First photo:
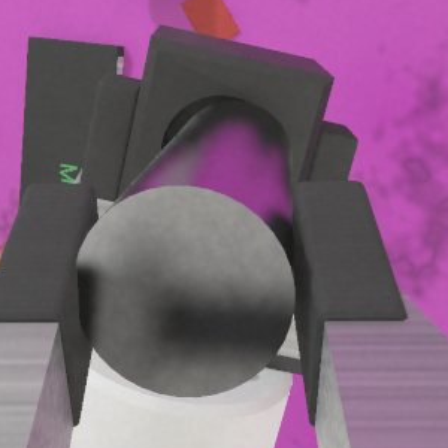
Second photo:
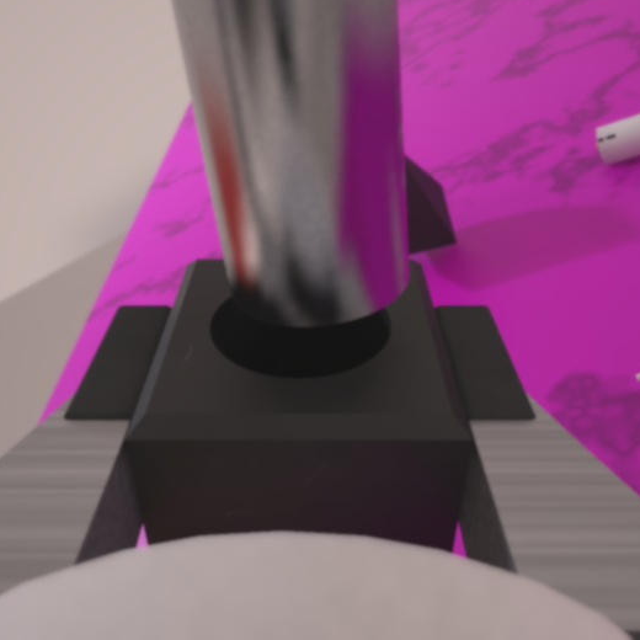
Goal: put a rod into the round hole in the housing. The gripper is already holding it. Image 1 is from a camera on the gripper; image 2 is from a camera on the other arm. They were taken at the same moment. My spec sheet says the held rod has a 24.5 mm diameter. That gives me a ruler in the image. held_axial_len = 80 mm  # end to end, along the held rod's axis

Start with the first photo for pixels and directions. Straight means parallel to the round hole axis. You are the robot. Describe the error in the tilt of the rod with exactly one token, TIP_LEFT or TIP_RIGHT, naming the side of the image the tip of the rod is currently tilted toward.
TIP_RIGHT
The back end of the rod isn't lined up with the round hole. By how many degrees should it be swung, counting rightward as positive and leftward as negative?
+6°
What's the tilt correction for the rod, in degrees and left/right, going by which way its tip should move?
6° left
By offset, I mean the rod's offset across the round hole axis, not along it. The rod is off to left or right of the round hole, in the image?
Right
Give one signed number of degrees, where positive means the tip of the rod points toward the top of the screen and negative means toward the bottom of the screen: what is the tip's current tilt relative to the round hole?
-3
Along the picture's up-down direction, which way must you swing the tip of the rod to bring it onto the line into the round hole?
Upward
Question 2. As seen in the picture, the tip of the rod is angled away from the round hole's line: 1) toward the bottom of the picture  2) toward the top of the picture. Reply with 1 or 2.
1
